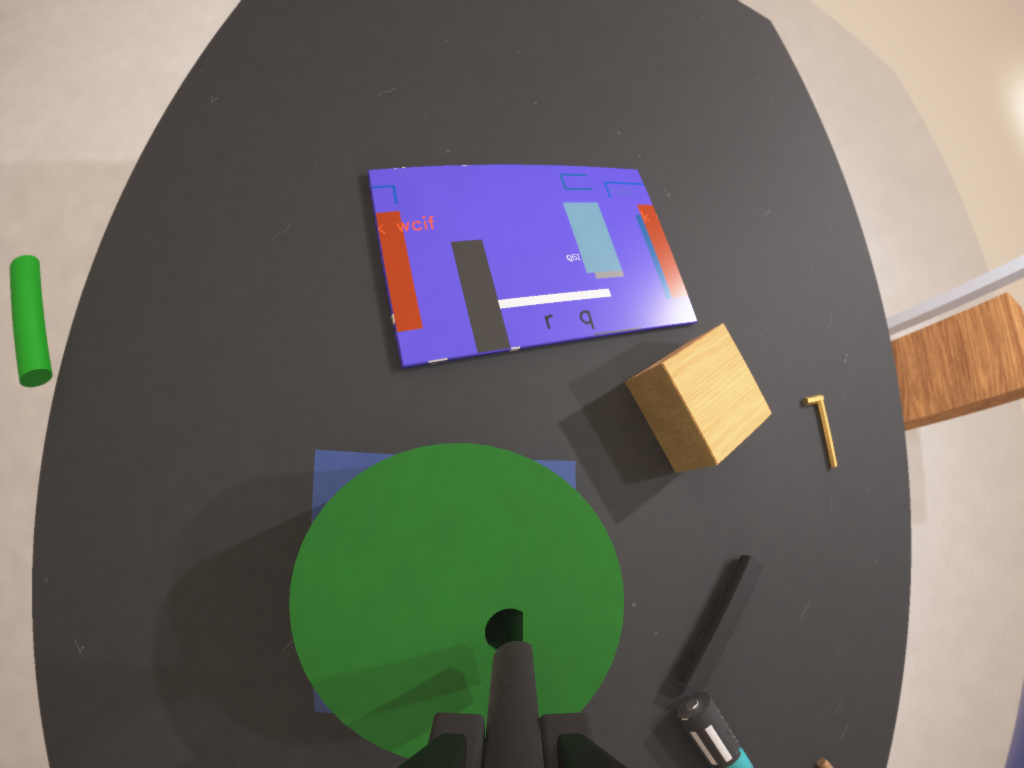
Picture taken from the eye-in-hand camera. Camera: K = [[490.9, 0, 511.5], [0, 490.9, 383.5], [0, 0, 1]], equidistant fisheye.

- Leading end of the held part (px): [517, 662]
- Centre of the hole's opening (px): [509, 631]
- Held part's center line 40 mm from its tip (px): [519, 739]
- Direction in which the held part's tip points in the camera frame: [0.00, 0.13, 0.99]
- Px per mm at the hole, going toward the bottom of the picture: 3.2
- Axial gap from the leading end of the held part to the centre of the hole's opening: 9.4 mm
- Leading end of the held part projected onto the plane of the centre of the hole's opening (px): [509, 654]
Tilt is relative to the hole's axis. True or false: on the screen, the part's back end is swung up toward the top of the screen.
False
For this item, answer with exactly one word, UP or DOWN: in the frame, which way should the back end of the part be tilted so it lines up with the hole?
UP
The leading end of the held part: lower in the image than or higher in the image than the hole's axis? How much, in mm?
Lower, 7.2 mm
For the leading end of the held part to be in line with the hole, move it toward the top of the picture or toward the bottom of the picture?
Up
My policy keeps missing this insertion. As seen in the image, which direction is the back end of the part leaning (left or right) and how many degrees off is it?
Left, 13 degrees
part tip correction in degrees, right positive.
-13
